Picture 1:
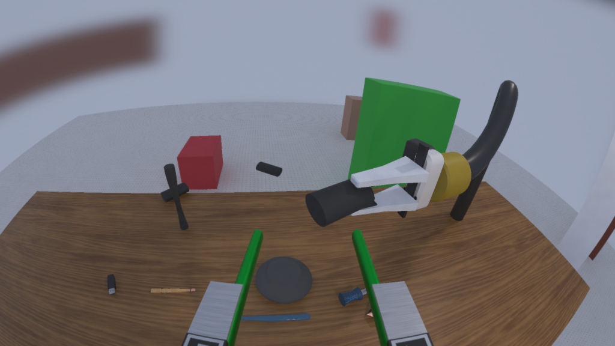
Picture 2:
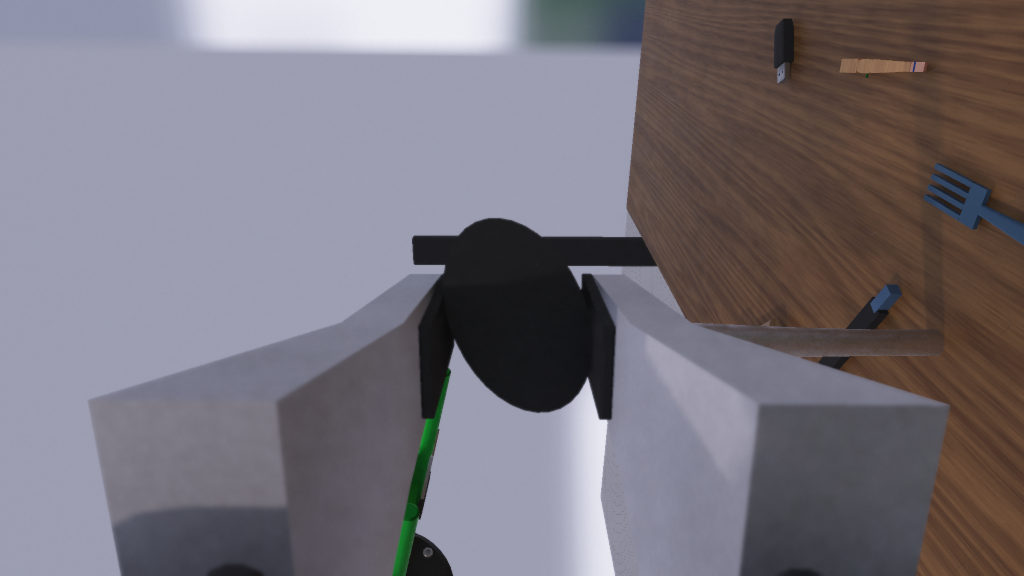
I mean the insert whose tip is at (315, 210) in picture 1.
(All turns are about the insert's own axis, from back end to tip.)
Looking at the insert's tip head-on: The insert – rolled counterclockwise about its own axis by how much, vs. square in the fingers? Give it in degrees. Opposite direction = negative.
-25
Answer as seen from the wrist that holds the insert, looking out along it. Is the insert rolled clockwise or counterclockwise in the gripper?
counterclockwise
